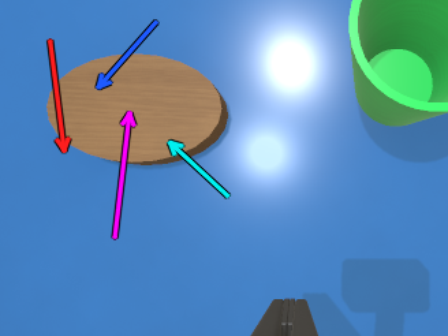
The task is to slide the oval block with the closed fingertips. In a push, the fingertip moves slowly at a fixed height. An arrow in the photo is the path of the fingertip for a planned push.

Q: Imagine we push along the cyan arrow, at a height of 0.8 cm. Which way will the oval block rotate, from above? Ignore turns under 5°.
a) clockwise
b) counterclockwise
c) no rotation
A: c
